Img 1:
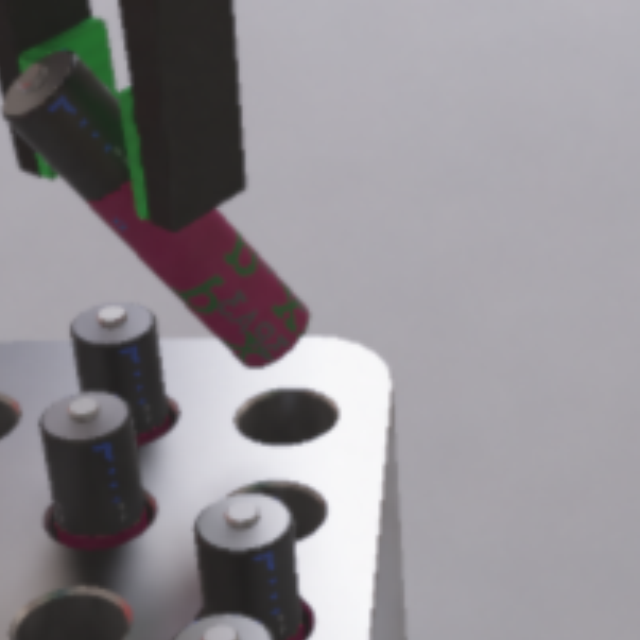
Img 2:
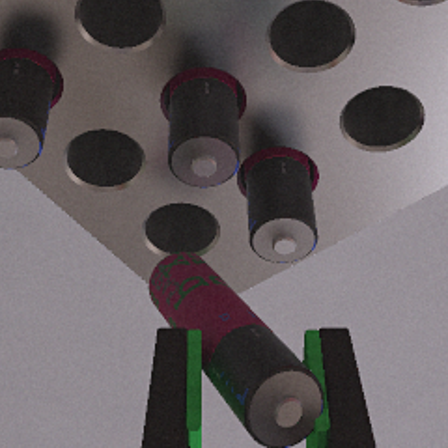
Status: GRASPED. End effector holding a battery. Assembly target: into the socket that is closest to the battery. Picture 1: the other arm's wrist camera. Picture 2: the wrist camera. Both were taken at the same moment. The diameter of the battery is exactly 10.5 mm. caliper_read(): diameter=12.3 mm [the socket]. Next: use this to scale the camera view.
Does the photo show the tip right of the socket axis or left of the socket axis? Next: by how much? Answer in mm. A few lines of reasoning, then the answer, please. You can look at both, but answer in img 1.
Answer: Tip at [276, 337], socket at [287, 416]
Gap along the axis ≈ 11.8 mm
Pushed straight in, it lands at [283, 418]
Its miss has a component of 3.6 px left
Scale that way ≈ 8.09 px/mm
Offset = 3.6 / 8.09 = 0.4 mm
Final answer: 0.4 mm left

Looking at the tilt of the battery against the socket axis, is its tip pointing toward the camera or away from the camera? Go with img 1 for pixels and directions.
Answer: Away

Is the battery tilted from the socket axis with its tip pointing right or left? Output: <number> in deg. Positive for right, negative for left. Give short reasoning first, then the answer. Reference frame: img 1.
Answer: Tip at [276, 337]
30 mm back along its center line: [118, 170]
If it were straight, that would be at [255, 110]
The difference has a component of 141.6 px left
At about 8.97 px/mm, that's 141.6 / 8.97 = 15.8 mm
Its tail end leans asin(15.8 / 30) = 32° that way, so its tip points right
Final answer: 32
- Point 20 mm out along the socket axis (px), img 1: [274, 276]
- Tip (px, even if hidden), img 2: [179, 282]
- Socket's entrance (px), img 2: [180, 231]
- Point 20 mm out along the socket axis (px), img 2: [179, 326]
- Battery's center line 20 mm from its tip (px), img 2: [220, 331]
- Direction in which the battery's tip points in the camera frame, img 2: [-0.31, -0.09, 0.94]
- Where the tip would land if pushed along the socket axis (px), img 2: [180, 229]

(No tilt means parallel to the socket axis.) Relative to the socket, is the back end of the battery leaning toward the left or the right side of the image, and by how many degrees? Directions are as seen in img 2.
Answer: Toward the right side, 17 degrees

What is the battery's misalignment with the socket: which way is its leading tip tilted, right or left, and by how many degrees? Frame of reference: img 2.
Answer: Left, 17 degrees
